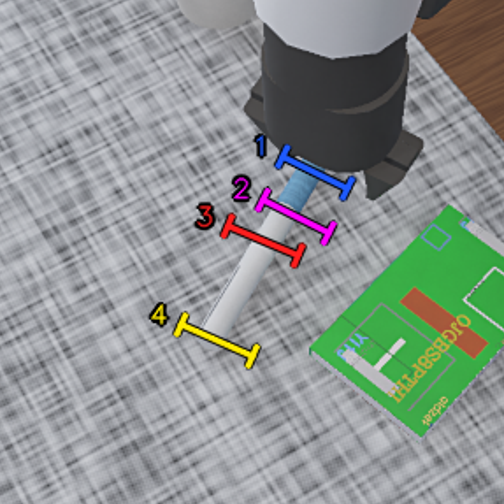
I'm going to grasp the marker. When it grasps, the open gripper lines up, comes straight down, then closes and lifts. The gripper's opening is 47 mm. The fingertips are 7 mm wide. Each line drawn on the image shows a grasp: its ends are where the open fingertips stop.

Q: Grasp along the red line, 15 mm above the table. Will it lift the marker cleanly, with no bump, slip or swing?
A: No
